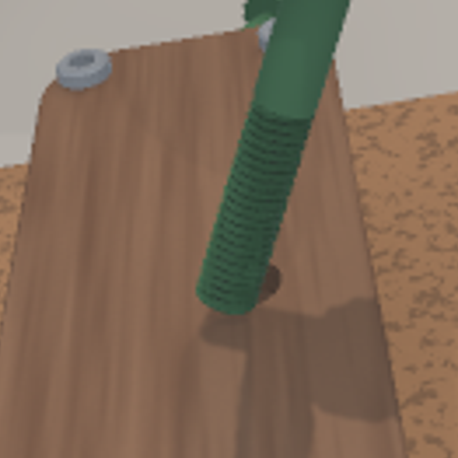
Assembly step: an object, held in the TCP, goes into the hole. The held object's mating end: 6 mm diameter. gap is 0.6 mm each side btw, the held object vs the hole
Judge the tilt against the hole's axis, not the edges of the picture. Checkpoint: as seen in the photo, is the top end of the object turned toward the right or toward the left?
right

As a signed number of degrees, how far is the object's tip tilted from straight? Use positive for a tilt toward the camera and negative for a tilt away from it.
+3.6°

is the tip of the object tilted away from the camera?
no

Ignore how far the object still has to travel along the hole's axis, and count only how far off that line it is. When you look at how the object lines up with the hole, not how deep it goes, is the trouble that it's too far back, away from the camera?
No

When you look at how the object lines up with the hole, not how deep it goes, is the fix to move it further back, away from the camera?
Yes

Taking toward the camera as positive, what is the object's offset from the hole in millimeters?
4.5 mm

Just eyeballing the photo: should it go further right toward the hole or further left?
It should go further right.
